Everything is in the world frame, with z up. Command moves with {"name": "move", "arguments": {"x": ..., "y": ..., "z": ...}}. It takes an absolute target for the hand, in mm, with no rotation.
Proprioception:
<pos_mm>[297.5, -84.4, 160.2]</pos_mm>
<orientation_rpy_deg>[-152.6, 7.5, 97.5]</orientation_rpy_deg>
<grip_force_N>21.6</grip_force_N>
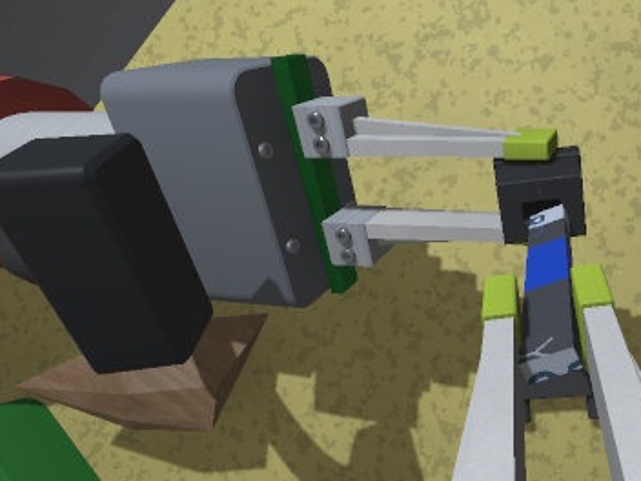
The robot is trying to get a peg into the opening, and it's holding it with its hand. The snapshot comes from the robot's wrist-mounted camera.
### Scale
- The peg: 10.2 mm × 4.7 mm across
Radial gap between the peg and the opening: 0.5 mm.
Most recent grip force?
21.6 N

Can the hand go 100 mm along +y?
{"name": "move", "arguments": {"x": 297.5, "y": 15.6, "z": 160.2}}
